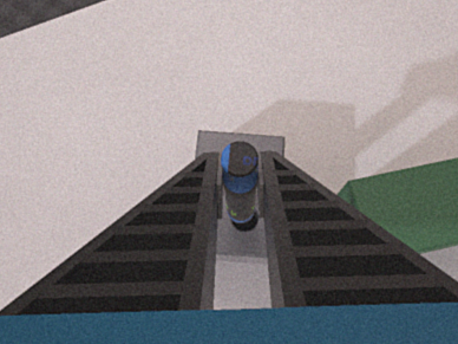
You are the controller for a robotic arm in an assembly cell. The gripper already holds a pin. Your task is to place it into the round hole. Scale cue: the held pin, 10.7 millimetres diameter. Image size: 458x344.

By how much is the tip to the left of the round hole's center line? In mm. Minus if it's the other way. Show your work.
Tip at [240, 210], round hole at [245, 217]
Gap along the axis ≈ 7.2 mm
Pushed straight in, it lands at [240, 213]
Its miss has a component of 4.4 px to the left
Scale that way ≈ 2.48 px/mm
Offset = 4.4 / 2.48 = 1.8 mm
=> 1.8

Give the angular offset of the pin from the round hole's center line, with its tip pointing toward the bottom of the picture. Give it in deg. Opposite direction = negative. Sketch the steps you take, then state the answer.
Tip at [240, 210]
50 mm back along its center line: [240, 171]
If it were straight, that would be at [239, 181]
The difference has a component of 10.2 px toward the top of the picture
At about 3.29 px/mm, that's 10.2 / 3.29 = 3.1 mm
Its tail end leans asin(3.1 / 50) = 4° that way, so its tip points toward the bottom of the picture
=> 4

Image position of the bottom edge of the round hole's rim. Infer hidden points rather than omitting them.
[245, 231]

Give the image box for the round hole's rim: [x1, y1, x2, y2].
[231, 203, 258, 231]

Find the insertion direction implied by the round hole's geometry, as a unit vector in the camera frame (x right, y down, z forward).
[-0.02, 0.39, 0.92]

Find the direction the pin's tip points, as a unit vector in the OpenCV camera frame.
[-0.02, 0.44, 0.90]

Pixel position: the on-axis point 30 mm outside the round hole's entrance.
[245, 203]

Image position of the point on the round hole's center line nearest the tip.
[245, 214]

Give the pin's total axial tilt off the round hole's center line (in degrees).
4
